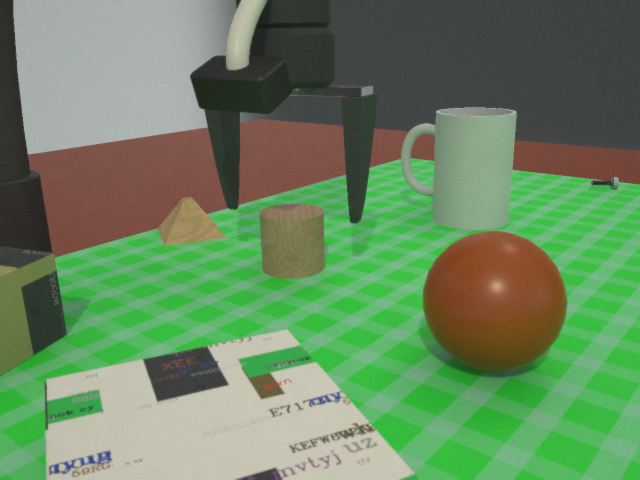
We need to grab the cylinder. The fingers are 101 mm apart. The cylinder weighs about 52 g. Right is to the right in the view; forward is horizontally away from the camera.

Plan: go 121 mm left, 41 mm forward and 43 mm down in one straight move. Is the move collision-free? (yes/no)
no
